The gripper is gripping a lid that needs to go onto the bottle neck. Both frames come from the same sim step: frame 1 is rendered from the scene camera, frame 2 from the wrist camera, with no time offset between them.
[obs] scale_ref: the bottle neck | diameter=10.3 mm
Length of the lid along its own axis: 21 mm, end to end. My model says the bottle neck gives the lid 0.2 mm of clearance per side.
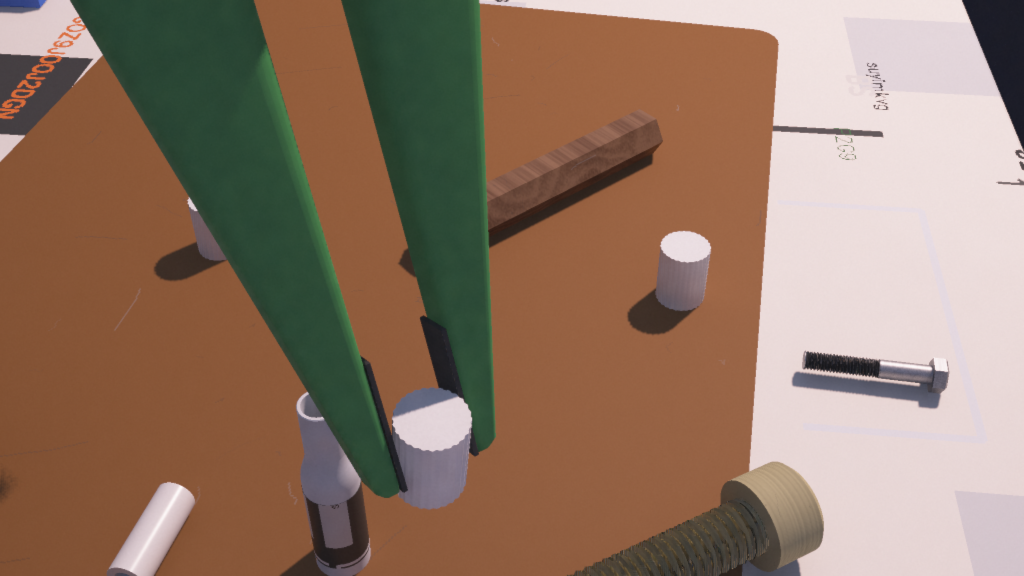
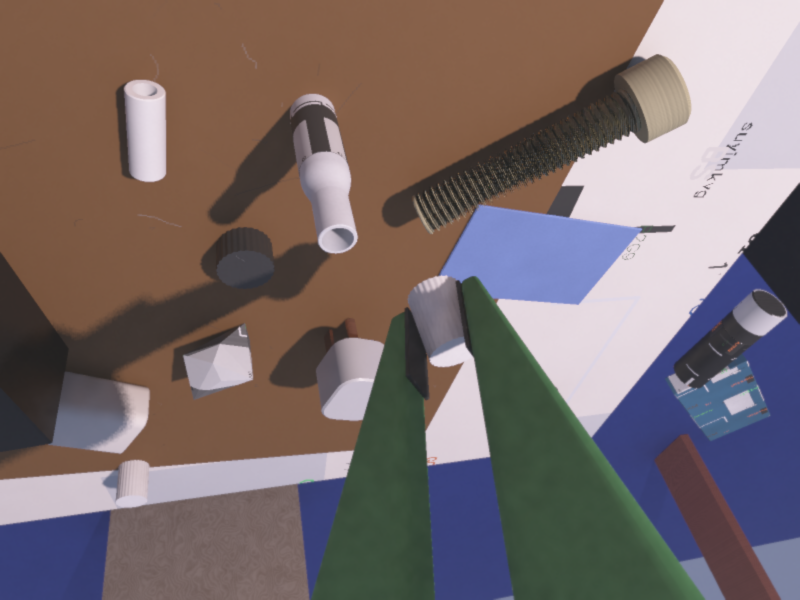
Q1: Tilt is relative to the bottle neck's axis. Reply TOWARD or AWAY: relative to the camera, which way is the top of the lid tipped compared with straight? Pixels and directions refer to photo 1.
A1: TOWARD
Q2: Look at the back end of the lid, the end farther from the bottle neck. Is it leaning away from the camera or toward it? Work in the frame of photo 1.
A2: Toward it
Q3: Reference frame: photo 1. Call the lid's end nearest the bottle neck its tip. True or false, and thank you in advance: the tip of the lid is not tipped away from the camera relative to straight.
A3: False
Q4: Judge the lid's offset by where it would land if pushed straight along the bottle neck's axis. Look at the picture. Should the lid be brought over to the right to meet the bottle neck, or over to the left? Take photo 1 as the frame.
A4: left
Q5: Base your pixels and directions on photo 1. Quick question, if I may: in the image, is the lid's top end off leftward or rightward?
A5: It is off 4° rightward.
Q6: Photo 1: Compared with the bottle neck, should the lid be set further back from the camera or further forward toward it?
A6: Further back
